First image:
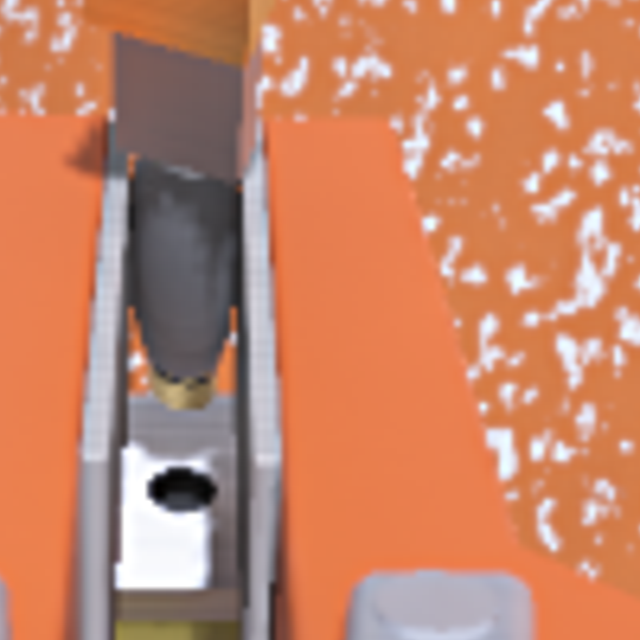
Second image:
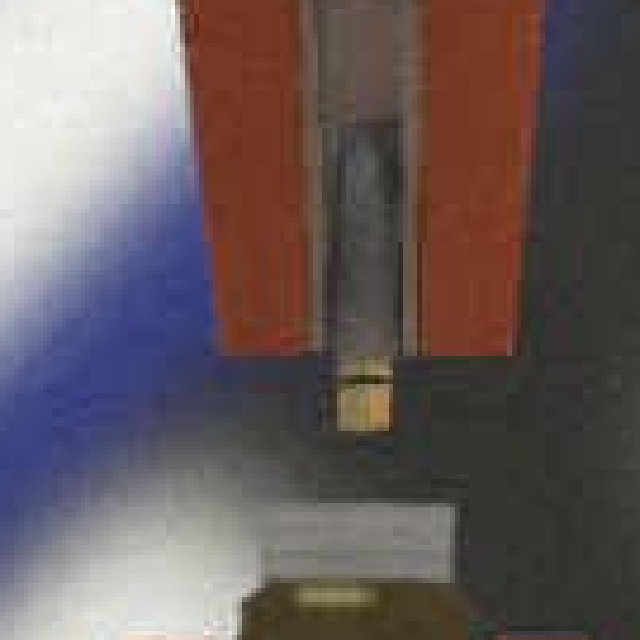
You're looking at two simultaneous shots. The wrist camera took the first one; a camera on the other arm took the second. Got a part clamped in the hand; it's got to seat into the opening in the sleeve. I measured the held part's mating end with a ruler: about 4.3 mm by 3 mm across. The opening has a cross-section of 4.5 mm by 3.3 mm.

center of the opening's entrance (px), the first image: [181, 490]
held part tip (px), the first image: [181, 388]
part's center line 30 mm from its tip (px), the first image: [186, 103]
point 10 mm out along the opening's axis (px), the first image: [181, 427]
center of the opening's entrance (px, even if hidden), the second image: [361, 514]
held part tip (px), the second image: [363, 426]
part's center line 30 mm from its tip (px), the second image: [371, 89]
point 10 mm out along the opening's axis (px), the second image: [363, 389]
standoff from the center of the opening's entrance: 7.7 mm
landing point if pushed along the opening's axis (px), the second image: [362, 519]
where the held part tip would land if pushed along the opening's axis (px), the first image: [181, 437]
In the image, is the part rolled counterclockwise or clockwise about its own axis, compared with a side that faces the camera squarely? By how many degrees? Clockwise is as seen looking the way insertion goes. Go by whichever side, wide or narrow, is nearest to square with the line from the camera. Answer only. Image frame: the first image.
clockwise, 18°
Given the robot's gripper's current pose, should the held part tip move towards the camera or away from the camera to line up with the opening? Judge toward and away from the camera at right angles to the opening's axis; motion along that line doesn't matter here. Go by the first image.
towards
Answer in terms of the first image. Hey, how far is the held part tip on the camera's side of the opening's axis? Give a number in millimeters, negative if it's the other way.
-3.6
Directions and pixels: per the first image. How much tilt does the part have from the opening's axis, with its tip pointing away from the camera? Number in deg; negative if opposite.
-6
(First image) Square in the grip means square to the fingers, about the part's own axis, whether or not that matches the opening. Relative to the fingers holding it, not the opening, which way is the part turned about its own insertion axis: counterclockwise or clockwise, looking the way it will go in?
Clockwise
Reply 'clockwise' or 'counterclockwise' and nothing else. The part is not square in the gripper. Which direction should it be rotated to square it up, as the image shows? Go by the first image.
counterclockwise
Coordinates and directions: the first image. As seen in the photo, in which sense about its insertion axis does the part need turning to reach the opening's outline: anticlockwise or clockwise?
anticlockwise
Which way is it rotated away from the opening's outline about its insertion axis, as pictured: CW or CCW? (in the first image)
CW
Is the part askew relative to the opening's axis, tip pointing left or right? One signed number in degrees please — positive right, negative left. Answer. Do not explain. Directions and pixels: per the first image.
0
